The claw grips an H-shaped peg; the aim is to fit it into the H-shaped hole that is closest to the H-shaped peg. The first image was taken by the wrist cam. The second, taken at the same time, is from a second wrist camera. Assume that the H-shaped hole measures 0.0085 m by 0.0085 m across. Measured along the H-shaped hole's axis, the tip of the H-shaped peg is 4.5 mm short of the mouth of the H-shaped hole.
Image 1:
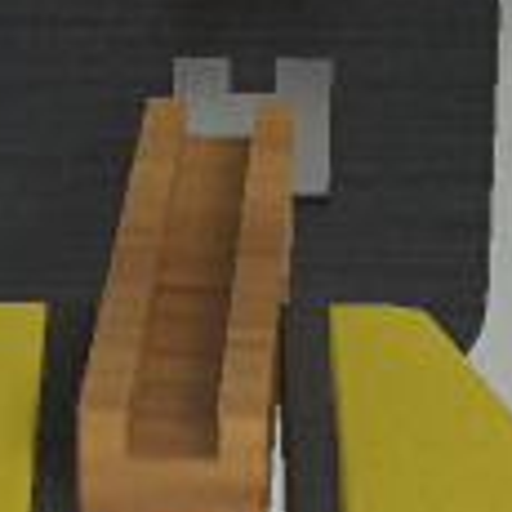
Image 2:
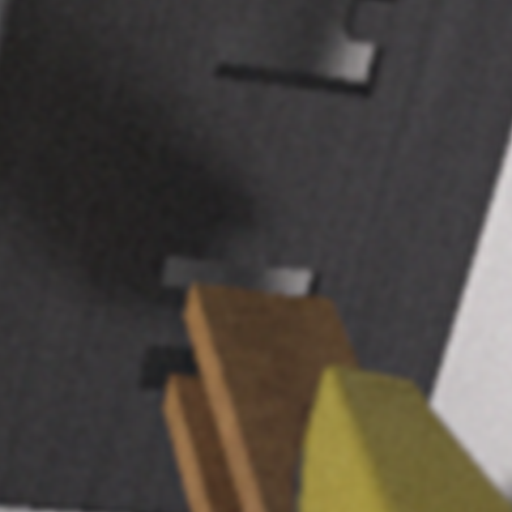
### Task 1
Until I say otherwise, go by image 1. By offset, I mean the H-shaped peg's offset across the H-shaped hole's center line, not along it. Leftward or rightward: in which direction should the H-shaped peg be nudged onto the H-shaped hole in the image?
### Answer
Rightward
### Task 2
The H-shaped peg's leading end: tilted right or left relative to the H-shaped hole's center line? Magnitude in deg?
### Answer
4° right
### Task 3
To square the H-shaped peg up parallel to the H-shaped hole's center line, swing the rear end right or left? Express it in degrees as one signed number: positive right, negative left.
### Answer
+4
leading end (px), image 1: [220, 166]
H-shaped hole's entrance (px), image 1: [251, 133]
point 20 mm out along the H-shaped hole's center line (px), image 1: [260, 291]
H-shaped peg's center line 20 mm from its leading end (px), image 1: [195, 335]
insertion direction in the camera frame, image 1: [0.01, -0.30, 0.95]
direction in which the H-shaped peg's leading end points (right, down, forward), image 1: [0.07, -0.30, 0.95]
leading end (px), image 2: [247, 351]
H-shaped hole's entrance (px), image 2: [228, 331]
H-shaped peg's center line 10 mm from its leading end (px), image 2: [281, 454]
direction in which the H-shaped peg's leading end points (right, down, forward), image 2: [-0.18, -0.44, 0.88]
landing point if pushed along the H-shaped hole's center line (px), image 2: [234, 304]
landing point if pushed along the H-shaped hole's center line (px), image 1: [219, 134]
